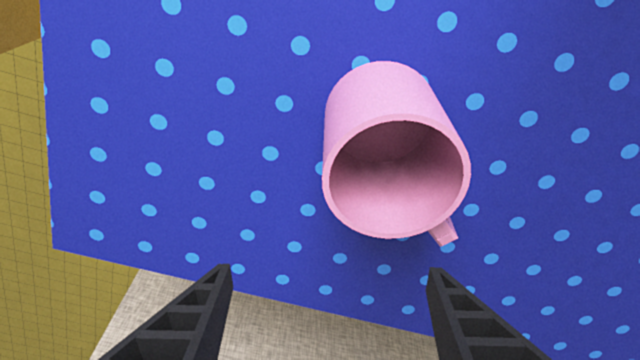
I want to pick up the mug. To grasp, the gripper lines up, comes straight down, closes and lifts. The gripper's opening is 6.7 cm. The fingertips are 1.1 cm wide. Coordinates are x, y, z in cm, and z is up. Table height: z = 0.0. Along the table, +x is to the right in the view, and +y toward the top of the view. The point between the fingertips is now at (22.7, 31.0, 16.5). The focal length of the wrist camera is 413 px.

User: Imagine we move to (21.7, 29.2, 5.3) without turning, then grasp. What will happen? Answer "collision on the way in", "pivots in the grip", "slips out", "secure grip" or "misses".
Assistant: secure grip

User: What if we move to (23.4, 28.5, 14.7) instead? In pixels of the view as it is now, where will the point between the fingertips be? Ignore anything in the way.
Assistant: (346, 288)

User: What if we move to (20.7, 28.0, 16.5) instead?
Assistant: (275, 331)

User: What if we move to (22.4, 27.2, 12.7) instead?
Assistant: (321, 275)
